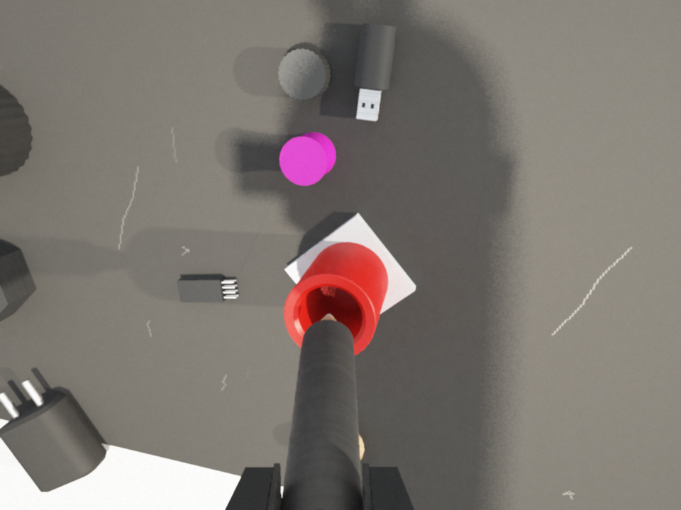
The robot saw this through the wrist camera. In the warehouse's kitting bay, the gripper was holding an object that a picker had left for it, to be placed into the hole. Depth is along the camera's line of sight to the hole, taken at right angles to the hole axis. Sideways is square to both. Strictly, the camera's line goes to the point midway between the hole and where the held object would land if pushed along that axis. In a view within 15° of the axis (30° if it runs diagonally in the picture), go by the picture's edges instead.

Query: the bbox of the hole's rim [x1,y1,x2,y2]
[297, 287, 361, 348]

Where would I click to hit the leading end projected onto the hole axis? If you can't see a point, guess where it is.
(328, 318)

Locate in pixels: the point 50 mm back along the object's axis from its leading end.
(326, 387)

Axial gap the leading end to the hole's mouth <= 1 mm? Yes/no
yes

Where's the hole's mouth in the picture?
(329, 318)

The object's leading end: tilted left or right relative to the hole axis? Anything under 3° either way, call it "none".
left

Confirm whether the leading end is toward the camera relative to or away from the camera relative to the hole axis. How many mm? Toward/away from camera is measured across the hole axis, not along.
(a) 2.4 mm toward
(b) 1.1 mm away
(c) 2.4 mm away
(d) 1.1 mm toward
d

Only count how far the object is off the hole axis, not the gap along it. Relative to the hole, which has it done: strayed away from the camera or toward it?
toward

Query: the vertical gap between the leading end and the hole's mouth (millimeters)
0.3 mm

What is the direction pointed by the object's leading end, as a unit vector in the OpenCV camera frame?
[0.00, -0.32, 0.95]

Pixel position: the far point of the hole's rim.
(315, 344)

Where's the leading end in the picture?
(328, 315)

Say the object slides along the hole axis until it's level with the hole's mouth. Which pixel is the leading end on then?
(329, 315)
